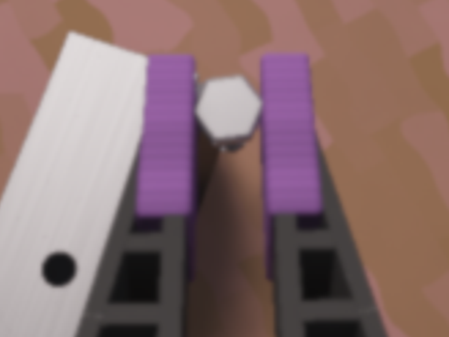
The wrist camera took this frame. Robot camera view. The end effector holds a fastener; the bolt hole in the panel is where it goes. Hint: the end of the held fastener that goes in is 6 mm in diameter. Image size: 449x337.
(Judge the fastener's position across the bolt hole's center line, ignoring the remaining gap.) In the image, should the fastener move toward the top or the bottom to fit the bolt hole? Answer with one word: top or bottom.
bottom

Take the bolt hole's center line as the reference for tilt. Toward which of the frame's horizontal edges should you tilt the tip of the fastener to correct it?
Toward the bottom edge

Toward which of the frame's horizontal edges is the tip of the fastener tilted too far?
Toward the top edge

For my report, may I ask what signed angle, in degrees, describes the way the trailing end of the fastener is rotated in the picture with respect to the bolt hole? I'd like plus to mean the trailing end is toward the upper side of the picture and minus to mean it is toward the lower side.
-5°

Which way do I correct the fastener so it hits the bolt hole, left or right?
left

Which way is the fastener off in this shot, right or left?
It's off to the right.

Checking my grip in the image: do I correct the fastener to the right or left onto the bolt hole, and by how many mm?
Left, 33.7 mm
